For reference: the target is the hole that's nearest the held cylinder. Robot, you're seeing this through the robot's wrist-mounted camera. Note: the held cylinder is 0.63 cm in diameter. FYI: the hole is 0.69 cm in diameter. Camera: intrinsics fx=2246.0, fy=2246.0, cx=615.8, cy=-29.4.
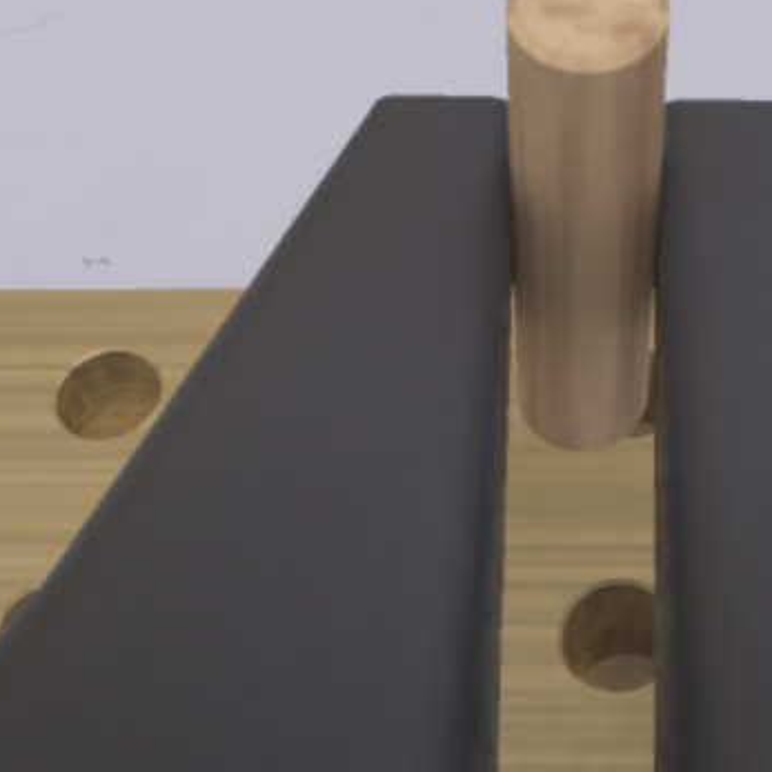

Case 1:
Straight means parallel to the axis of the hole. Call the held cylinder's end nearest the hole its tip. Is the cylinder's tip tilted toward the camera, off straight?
No.

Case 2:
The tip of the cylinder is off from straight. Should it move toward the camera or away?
toward

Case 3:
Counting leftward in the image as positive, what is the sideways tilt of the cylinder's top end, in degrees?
-4°

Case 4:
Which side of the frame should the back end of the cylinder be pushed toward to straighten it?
Left

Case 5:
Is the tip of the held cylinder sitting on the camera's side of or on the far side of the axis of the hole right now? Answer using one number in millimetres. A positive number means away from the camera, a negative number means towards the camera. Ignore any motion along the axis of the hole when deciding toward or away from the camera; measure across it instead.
-4.2

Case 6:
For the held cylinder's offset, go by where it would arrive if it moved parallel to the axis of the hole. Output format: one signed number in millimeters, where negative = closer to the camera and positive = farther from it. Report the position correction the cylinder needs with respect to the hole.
4.2
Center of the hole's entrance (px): [618, 634]
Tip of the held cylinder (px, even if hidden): [581, 397]
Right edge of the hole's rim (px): [675, 626]
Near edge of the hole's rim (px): [625, 687]
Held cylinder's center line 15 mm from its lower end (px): [584, 224]
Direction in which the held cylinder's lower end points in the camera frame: [-0.02, 0.64, 0.77]
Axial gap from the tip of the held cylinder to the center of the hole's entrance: 30.8 mm
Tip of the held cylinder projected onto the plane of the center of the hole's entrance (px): [621, 700]
